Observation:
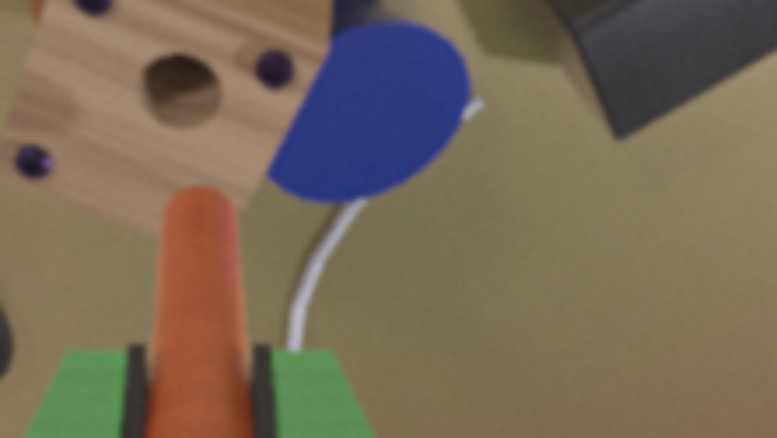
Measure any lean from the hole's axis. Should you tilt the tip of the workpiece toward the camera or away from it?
toward
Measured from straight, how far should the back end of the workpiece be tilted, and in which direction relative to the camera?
16°, away from the camera
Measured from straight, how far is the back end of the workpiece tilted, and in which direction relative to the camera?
16°, toward the camera
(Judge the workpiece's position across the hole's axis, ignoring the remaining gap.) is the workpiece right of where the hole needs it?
yes
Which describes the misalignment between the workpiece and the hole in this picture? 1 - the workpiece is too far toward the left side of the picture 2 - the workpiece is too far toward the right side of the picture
2
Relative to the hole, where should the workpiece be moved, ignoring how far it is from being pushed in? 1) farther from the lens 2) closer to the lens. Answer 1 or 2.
2
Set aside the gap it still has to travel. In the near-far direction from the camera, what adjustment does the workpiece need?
Move it nearer the camera.
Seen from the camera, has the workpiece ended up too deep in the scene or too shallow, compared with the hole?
Too deep
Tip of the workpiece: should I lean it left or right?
Right.
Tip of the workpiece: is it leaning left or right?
Left.
